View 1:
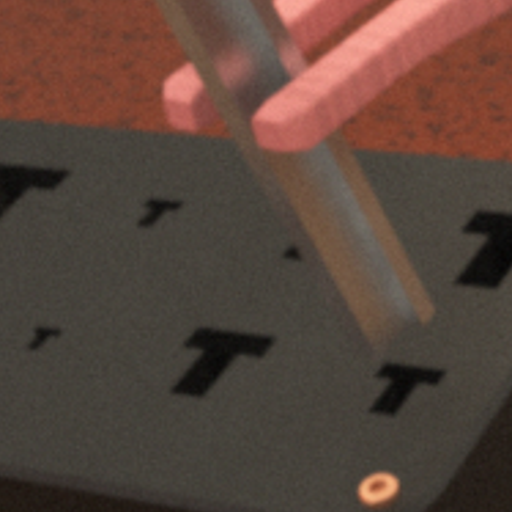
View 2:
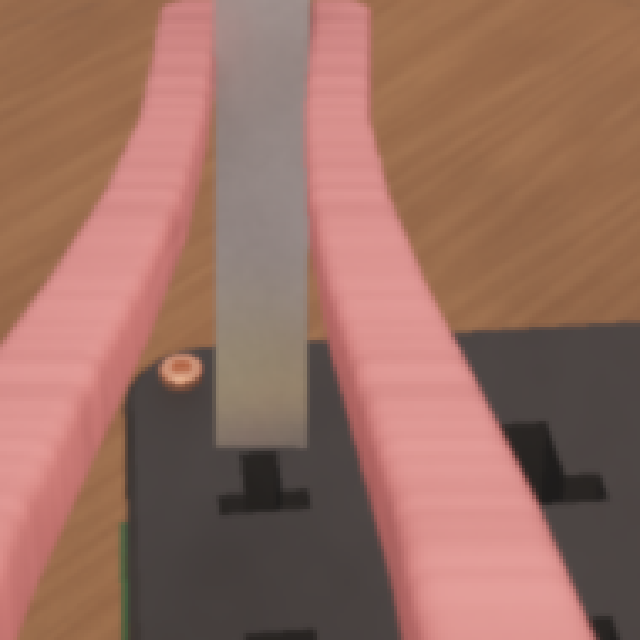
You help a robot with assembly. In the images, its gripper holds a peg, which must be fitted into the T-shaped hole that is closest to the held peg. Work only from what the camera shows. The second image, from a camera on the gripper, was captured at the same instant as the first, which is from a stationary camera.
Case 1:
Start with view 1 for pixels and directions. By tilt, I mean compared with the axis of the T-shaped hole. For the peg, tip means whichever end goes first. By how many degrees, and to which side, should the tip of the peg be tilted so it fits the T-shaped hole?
7° to the left
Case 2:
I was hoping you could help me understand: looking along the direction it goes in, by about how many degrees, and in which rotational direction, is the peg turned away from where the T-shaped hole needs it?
7° clockwise
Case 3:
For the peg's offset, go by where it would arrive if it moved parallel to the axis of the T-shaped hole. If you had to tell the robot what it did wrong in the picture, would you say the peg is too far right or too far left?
I'd say it's too far right.
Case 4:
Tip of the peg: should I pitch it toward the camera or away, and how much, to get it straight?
Toward, 8°
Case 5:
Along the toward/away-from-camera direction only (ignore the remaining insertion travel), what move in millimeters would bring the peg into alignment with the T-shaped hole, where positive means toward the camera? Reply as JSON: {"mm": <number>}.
{"mm": 1.0}
